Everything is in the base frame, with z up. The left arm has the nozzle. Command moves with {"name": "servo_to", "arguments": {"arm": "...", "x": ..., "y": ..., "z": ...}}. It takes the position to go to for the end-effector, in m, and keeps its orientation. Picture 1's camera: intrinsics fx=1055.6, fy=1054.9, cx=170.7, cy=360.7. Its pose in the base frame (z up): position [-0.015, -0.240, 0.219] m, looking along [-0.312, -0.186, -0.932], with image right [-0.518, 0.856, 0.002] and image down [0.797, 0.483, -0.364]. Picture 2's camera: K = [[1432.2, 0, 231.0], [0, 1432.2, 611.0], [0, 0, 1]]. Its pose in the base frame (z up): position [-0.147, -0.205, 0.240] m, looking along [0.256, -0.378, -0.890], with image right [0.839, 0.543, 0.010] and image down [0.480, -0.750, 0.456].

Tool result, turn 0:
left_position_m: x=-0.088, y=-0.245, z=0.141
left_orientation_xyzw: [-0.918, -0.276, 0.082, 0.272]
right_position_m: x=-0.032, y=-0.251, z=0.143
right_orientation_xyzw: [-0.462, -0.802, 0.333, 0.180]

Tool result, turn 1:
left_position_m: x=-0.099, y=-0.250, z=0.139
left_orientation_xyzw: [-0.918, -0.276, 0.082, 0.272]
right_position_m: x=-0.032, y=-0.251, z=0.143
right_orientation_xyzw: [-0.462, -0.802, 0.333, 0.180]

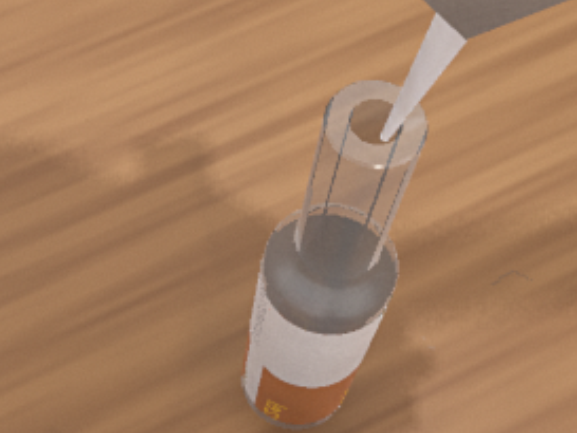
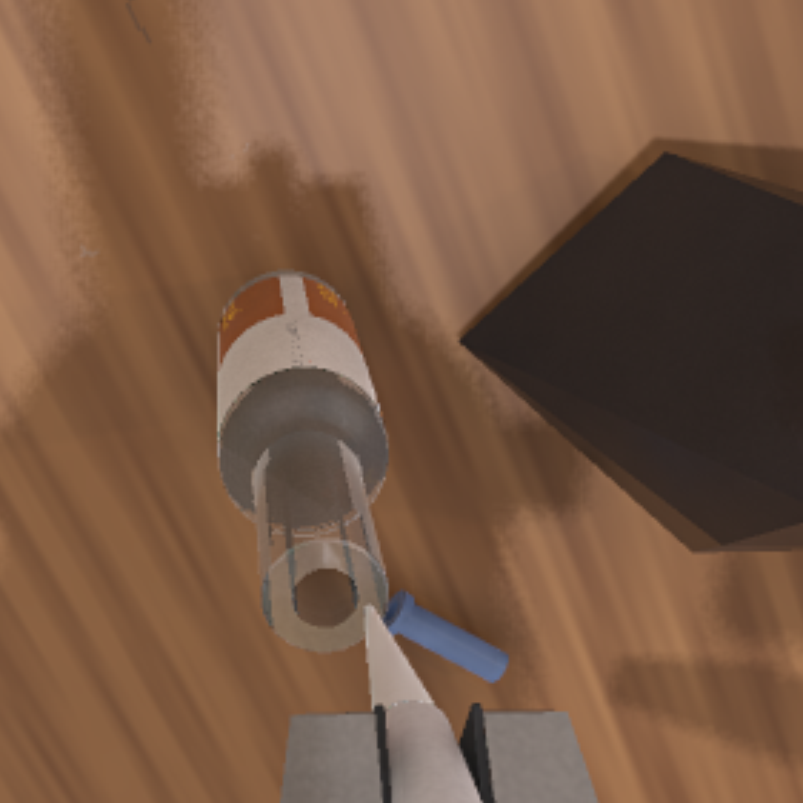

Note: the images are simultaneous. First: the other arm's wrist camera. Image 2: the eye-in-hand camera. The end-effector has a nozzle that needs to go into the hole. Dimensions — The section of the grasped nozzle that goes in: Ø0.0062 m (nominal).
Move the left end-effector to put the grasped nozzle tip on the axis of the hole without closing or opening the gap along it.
{"name": "servo_to", "arguments": {"arm": "left", "x": -0.103, "y": -0.253, "z": 0.139}}

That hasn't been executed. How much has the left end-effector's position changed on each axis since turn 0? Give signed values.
x=-0.011, y=-0.005, z=-0.002

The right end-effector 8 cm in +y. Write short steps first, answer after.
Now at x=-0.032, y=-0.251, z=0.143
Move by x=0.000, y=0.080, z=0.000
x: -0.032 + 0.000 = -0.032
y: -0.251 + 0.080 = -0.171
z: 0.143 + 0.000 = 0.143
=> {"name": "servo_to", "arguments": {"arm": "right", "x": -0.032, "y": -0.171, "z": 0.143}}
